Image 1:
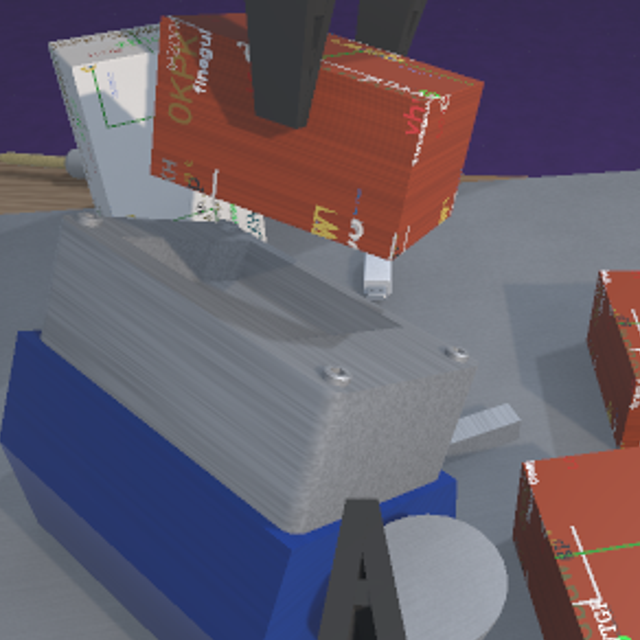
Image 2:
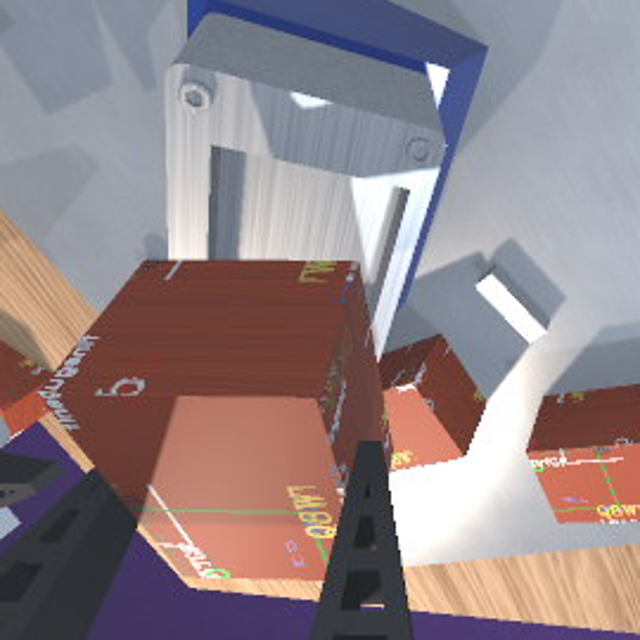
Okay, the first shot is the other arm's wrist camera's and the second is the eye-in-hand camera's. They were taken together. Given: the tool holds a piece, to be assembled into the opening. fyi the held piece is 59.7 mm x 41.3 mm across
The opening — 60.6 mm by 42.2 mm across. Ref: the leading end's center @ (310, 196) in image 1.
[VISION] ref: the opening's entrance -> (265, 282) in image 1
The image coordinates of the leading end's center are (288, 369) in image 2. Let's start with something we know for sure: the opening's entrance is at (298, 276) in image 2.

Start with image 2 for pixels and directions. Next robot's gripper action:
Tilt the piece's rear end 10.1° right, pivoting on its leading end. Roll it 19.6° clockwise, as seen from its rear end. Shift the piece 6.6 mm closer to the camera. Then guide it straight in.
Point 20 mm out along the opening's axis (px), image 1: (285, 208)
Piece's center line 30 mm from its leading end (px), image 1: (331, 71)
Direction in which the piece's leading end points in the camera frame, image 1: [-0.24, 0.86, 0.45]
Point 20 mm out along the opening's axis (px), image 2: (291, 331)
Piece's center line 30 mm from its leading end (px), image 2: (244, 484)
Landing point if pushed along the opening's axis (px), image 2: (297, 296)
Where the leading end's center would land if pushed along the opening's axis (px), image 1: (284, 293)
